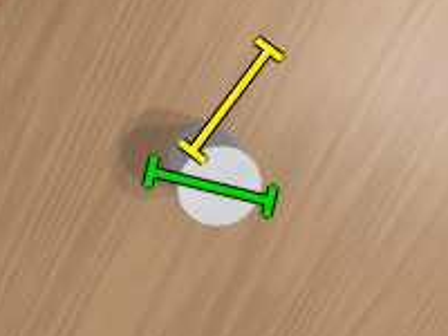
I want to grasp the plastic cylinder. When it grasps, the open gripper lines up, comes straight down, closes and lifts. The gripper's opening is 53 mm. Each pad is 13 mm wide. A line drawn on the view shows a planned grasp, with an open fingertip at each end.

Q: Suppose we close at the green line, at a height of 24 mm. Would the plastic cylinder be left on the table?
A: No
